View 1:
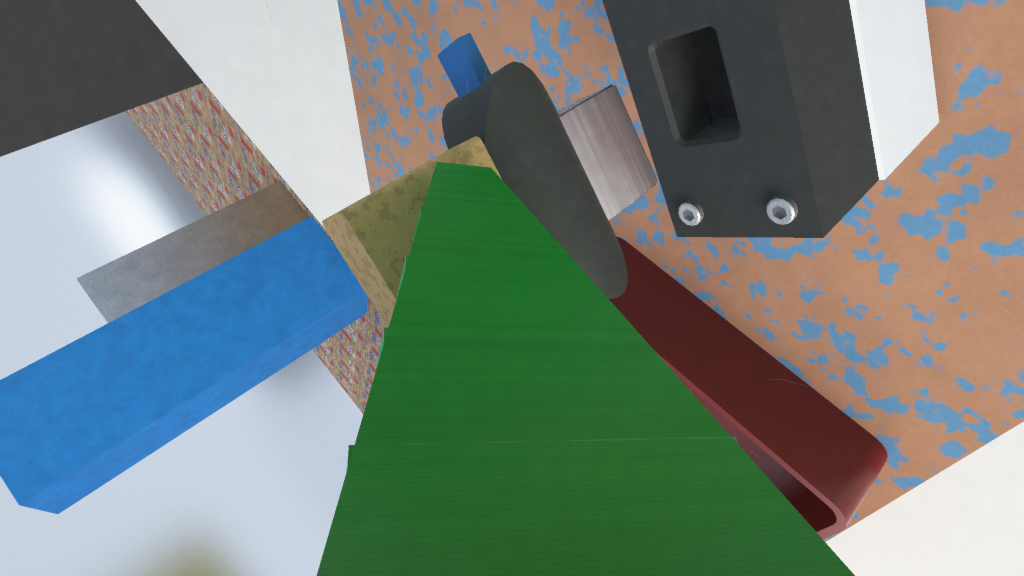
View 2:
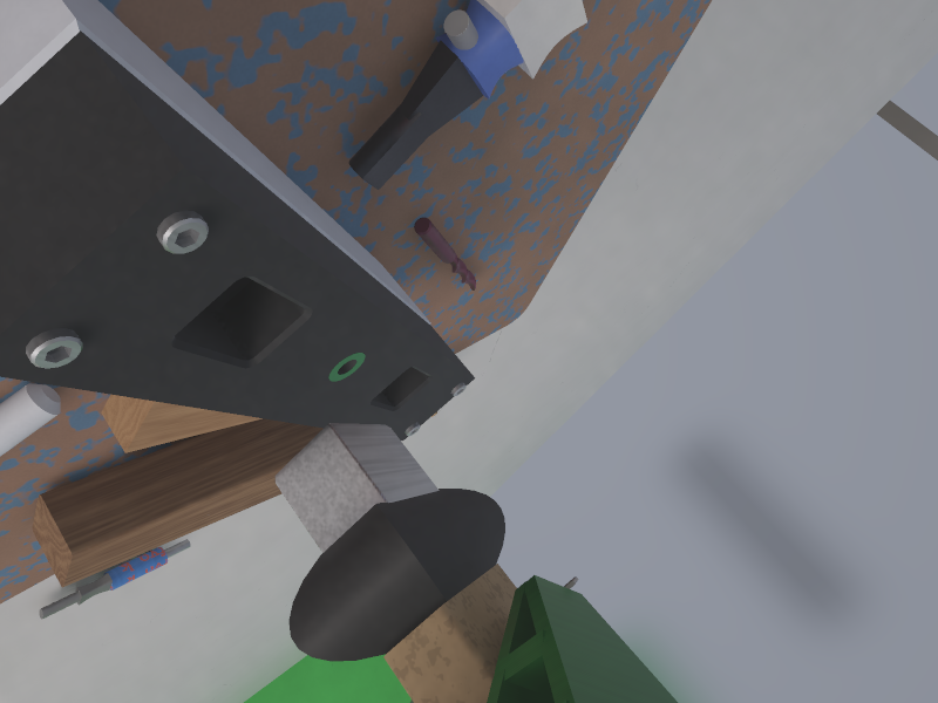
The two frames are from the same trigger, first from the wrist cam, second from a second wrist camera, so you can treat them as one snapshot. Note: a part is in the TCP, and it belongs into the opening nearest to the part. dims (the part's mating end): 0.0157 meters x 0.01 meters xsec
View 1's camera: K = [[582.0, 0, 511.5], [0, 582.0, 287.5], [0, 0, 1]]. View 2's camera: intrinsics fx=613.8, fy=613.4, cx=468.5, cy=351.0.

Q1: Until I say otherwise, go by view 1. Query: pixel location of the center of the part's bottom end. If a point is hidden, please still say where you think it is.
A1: (614, 141)

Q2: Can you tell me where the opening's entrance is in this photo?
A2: (693, 89)

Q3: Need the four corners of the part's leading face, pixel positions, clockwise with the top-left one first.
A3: (573, 104), (615, 84), (657, 180), (613, 191)

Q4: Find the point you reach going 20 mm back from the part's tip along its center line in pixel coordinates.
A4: (520, 204)

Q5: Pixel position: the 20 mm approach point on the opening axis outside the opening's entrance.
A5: (619, 137)

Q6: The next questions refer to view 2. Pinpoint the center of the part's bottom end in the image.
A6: (334, 448)

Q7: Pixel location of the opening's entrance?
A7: (248, 326)

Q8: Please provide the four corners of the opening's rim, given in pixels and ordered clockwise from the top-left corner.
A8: (173, 342), (244, 278), (310, 313), (252, 365)

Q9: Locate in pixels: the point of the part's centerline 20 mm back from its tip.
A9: (429, 578)

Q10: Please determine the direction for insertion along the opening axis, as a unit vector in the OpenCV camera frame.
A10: [-0.62, -0.73, 0.28]

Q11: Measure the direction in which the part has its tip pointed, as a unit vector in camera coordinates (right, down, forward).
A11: [-0.62, -0.72, 0.30]

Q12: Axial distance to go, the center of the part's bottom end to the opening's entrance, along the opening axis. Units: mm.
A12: 21.5 mm

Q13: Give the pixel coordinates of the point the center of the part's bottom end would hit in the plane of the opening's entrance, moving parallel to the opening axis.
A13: (246, 327)

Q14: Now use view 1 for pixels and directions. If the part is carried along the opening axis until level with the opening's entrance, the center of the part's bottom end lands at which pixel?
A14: (695, 90)

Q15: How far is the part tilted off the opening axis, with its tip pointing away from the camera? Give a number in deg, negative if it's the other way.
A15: -0.8

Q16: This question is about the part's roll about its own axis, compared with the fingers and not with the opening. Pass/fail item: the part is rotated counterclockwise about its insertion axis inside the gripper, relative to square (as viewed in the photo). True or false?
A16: False

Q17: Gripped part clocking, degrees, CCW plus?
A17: -27.5°

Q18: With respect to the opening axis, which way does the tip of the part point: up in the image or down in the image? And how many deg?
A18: 0.9° up

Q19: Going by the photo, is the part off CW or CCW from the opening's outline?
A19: It's off 6.8° CCW.
